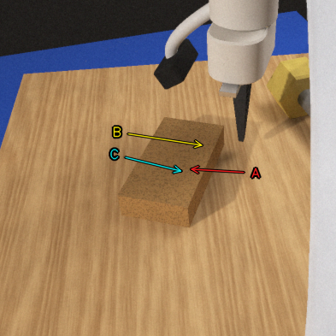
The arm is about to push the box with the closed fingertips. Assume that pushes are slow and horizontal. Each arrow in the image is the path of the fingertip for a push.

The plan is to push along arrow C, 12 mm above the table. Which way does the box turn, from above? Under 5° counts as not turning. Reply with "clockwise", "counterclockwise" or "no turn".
no turn
